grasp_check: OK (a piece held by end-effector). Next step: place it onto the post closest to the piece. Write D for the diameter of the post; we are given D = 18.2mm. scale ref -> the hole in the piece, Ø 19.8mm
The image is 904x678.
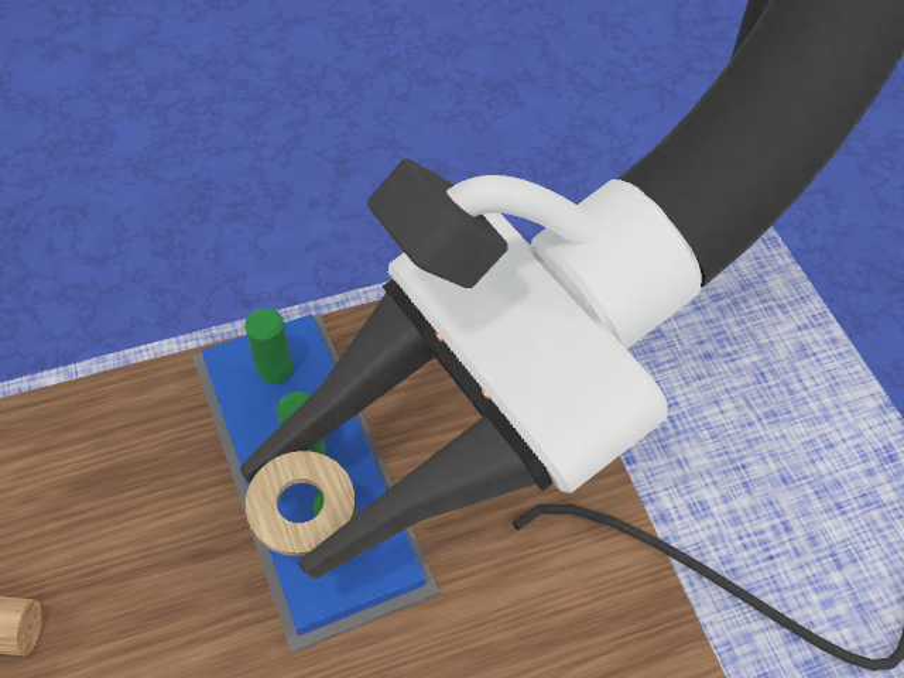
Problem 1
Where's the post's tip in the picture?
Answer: (334, 503)
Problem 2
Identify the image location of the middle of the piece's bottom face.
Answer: (301, 504)
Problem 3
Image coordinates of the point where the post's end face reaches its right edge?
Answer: (351, 498)
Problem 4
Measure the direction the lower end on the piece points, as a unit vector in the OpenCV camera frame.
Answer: [-0.05, 0.52, 0.85]
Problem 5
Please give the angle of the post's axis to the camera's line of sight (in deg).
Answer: 26
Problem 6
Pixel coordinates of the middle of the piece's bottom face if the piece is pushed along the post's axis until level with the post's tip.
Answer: (302, 509)
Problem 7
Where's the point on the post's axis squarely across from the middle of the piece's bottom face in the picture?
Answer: (333, 498)
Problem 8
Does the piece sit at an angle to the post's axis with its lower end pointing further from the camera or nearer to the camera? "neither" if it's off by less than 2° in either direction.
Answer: further
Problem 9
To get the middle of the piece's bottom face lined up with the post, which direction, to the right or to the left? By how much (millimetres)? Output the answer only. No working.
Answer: 13.5 mm right
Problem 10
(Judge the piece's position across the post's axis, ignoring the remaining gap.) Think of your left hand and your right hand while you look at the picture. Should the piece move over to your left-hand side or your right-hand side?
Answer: It should move over to the right-hand side.
